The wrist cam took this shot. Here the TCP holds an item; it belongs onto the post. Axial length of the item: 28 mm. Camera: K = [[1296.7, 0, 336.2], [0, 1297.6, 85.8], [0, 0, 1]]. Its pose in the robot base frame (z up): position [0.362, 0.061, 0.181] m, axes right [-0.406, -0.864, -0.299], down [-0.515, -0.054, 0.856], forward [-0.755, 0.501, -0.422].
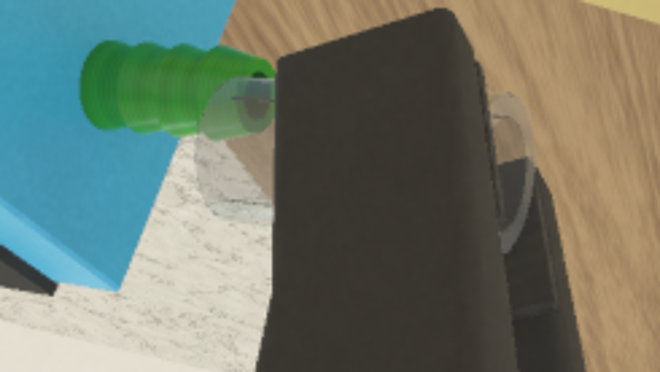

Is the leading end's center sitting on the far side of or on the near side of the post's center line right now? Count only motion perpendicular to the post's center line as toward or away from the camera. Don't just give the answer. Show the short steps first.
Leading end at [235, 149], post at [257, 95]
Gap along the axis ≈ 0.2 mm
Pushed straight on, it lands at [234, 149]
Its miss has a component of 18.6 px to the near side
Scale that way ≈ 5.66 px/mm
Offset = 18.6 / 5.66 = 3.3 mm
Final answer: Near side
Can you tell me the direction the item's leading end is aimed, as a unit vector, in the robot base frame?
[0.00, 1.00, 0.00]
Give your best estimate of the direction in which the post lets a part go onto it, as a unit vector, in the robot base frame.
[0.00, 1.00, 0.00]
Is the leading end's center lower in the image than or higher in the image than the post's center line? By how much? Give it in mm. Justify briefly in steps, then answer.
Leading end at [235, 149], post at [257, 95]
Gap along the axis ≈ 0.2 mm
Pushed straight on, it lands at [234, 149]
Its miss has a component of 54.9 px toward the bottom of the picture
Scale that way ≈ 10.13 px/mm
Offset = 54.9 / 10.13 = 5.4 mm
Final answer: Lower, 5.4 mm
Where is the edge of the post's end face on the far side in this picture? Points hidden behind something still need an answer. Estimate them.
[278, 98]
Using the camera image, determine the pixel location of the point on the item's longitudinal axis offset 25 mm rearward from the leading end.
[470, 171]
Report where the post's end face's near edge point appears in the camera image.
[236, 93]
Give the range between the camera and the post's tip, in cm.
13.0 cm
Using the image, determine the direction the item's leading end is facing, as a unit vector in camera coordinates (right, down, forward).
[-0.86, -0.05, 0.50]
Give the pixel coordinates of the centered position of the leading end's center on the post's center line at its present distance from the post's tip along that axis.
[259, 95]
